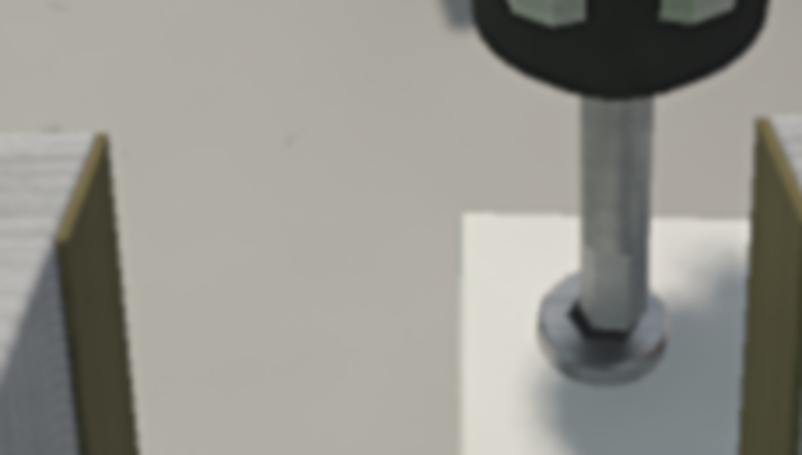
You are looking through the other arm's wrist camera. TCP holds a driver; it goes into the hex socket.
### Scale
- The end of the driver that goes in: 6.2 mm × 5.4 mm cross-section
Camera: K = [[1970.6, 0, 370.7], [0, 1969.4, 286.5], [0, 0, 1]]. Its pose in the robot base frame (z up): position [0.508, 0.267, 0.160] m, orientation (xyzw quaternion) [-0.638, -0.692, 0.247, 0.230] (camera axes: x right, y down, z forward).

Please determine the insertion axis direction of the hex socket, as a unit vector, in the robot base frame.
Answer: [0.00, 0.00, -1.00]

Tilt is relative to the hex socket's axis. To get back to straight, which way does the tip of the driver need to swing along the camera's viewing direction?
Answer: Away from the camera

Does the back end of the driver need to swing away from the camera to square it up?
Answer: No

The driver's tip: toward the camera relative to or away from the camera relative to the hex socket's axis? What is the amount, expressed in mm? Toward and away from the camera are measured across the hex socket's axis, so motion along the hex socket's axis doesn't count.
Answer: 0.9 mm toward

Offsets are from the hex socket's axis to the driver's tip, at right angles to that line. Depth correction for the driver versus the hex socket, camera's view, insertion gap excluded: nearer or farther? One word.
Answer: farther

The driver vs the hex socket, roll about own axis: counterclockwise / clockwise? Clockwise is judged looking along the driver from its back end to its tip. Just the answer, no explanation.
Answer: clockwise

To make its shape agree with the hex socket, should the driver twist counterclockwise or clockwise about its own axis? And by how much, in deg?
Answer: 10 degrees counterclockwise

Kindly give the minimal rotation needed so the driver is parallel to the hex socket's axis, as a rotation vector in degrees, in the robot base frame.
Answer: [-5, 5, 0]

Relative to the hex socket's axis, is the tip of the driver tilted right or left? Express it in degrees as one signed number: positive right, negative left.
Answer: 5

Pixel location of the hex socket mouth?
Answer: [603, 315]

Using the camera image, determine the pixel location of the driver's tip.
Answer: [613, 310]

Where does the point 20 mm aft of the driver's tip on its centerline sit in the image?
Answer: [616, 146]

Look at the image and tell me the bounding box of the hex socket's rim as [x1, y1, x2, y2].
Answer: [567, 289, 640, 342]

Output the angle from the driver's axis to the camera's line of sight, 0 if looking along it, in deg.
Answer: 44

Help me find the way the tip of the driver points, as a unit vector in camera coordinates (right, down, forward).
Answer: [0.08, 0.70, 0.71]

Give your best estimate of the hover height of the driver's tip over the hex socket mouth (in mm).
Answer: 2.1

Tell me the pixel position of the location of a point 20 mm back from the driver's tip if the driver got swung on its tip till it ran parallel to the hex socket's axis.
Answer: [636, 161]

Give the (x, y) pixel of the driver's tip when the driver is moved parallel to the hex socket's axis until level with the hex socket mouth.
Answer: [611, 324]

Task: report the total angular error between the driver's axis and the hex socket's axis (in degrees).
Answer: 7
